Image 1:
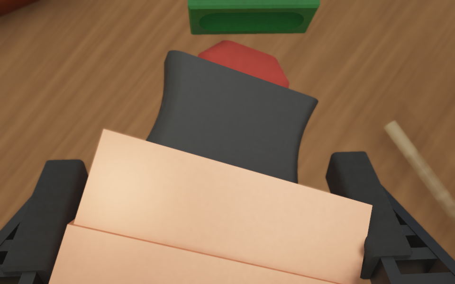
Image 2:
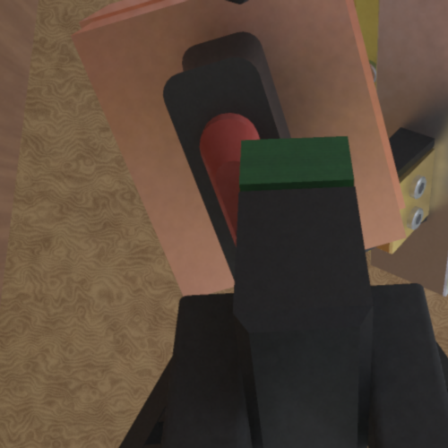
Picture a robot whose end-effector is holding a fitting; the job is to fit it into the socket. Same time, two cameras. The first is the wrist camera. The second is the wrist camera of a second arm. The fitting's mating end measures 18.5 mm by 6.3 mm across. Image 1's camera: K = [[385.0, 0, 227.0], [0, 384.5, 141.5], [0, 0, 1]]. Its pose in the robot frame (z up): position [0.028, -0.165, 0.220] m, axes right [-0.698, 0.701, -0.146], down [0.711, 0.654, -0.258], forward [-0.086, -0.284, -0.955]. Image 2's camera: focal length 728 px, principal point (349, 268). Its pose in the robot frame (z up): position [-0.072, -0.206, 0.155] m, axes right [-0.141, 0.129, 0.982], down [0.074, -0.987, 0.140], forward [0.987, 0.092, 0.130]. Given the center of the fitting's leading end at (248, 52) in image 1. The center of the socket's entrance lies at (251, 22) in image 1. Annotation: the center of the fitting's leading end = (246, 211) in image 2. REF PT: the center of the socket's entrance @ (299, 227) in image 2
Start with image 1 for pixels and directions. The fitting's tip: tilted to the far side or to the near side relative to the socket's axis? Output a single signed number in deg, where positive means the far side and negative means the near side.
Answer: 1
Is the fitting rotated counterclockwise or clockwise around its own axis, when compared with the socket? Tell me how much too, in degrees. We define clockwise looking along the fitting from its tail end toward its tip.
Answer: 14 deg clockwise
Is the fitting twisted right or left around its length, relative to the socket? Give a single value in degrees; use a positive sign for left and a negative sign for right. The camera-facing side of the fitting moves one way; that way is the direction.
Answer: -14
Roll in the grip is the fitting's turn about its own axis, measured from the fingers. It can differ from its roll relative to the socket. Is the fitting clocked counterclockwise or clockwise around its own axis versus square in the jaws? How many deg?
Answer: 14 deg clockwise
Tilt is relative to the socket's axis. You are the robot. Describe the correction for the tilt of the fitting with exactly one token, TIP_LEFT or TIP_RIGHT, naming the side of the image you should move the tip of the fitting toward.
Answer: TIP_LEFT
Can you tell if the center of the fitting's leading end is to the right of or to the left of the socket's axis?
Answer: Left
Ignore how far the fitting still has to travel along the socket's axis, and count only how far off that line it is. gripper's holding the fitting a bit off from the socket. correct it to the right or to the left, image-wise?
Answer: to the right
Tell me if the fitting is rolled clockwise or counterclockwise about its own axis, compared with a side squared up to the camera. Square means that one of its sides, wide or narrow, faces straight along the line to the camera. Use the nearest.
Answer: Clockwise
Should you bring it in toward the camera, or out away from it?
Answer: In toward the camera
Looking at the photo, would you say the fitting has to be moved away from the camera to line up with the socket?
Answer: No
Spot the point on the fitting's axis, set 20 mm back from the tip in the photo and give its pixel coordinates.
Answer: (223, 151)
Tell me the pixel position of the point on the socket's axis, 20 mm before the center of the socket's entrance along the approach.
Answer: (257, 131)
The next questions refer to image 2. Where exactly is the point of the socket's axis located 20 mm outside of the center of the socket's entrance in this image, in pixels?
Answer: (294, 126)
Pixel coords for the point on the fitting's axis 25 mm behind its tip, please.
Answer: (252, 143)
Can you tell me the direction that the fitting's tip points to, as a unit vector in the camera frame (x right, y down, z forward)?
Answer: [0.09, 0.44, -0.89]
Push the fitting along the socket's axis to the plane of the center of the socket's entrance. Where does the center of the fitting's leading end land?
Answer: (245, 230)
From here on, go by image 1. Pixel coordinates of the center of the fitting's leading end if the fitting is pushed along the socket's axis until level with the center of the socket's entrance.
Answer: (248, 36)
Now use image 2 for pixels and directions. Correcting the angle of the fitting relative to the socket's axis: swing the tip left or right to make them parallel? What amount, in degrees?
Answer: 0 deg
